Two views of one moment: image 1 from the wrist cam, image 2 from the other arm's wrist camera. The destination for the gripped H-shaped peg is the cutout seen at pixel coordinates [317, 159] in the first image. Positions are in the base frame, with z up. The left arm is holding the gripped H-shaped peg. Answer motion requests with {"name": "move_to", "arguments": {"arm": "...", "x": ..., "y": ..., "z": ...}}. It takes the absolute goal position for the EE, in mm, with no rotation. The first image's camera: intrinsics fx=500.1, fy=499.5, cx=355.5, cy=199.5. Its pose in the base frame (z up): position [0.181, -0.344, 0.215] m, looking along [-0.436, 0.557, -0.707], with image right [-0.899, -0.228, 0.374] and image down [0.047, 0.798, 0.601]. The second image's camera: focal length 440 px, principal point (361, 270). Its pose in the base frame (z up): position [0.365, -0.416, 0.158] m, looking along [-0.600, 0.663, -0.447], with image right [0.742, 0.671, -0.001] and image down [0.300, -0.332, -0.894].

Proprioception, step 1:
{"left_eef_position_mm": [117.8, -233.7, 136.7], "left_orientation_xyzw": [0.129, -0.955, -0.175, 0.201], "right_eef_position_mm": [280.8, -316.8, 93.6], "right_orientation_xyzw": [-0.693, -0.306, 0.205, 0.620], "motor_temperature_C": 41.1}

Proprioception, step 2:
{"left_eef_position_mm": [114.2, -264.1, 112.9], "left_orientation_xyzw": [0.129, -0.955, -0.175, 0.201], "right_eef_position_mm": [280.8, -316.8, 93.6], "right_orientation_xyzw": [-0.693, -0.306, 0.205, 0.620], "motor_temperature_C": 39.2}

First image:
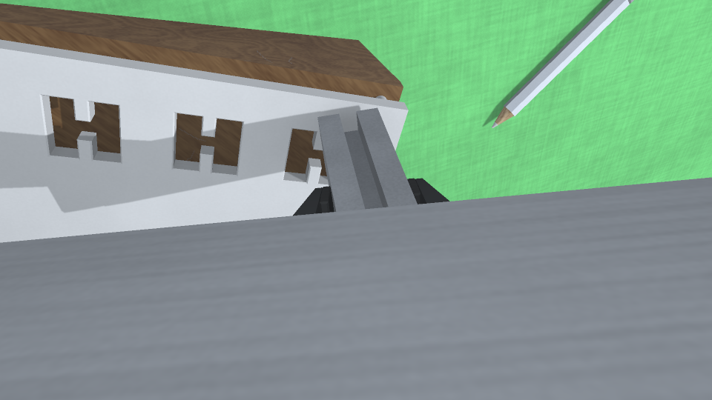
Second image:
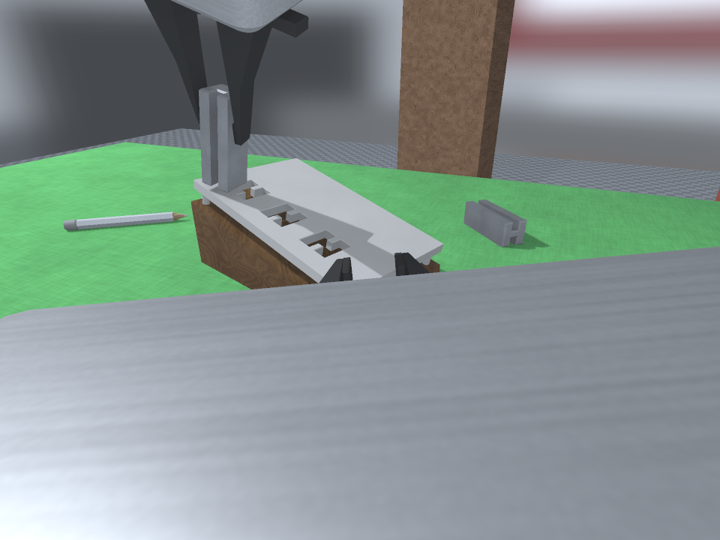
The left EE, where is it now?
[114.2, -264.1, 112.9]
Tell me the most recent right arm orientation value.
[-0.693, -0.306, 0.205, 0.620]
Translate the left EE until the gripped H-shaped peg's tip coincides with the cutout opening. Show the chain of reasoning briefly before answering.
Now at [114.2, -264.1, 112.9]
Move by [7.8, 12.2, -5.0]
x: 114.2 + 7.8 = 122.0
y: -264.1 + 12.2 = -251.9
z: 112.9 - 5.0 = 107.9
Final answer: {"name": "move_to", "arguments": {"arm": "left", "x": 122.0, "y": -251.9, "z": 107.9}}
